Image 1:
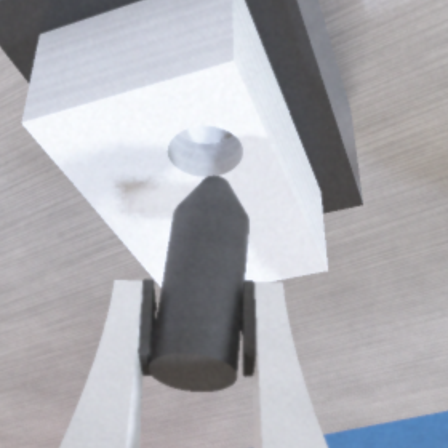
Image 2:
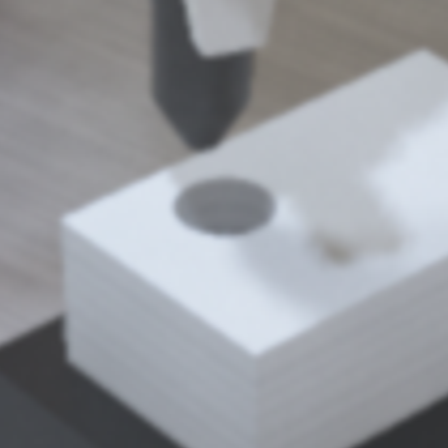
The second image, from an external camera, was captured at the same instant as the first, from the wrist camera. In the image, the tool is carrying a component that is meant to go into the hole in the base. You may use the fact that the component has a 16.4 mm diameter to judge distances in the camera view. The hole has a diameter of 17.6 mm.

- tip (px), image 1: (215, 185)
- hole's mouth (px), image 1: (205, 152)
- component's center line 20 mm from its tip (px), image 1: (206, 260)
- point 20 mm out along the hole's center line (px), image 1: (204, 222)
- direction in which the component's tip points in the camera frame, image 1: [0.09, -0.84, 0.54]
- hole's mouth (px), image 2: (225, 206)
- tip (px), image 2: (201, 140)
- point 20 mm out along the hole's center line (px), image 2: (224, 104)
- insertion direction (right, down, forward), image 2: [0.01, 0.79, 0.61]
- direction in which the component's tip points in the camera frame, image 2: [0.00, 0.74, 0.67]
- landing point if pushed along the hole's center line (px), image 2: (202, 202)
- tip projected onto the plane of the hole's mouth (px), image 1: (215, 143)

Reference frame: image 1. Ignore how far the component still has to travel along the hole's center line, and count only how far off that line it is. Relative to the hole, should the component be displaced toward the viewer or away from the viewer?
Away from the viewer

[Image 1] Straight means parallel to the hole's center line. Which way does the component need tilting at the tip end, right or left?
Left

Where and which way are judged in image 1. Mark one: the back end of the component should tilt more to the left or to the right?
right

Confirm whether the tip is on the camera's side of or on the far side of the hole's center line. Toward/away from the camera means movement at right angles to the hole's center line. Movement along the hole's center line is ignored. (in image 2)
far side

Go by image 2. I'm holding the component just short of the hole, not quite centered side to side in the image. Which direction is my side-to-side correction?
Rightward.

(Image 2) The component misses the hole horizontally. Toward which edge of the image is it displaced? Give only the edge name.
left
